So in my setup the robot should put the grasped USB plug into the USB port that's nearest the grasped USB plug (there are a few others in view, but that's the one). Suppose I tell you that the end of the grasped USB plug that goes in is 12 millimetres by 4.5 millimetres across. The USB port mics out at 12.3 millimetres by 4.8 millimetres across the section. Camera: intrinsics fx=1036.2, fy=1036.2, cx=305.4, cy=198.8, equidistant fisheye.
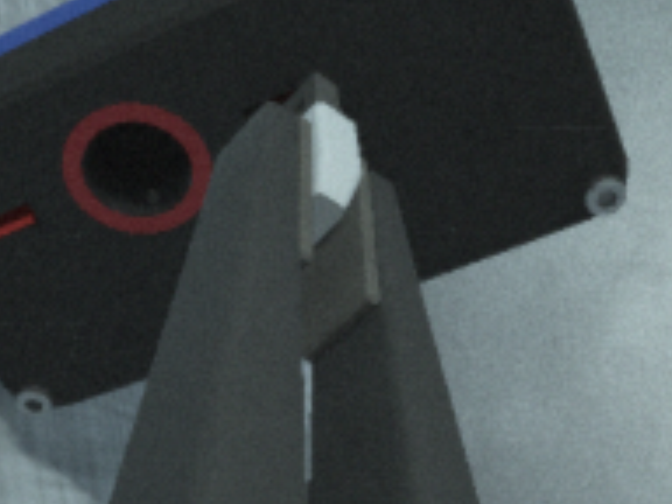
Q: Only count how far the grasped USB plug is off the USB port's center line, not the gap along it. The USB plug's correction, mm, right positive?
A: -2.2 mm
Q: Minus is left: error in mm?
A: 2.2 mm
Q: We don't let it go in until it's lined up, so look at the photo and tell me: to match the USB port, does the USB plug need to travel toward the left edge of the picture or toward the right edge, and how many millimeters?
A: Toward the left edge, 2.2 mm
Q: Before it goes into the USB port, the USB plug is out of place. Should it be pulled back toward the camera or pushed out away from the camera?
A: Pushed out
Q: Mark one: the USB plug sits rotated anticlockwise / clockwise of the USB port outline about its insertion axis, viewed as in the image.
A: anticlockwise
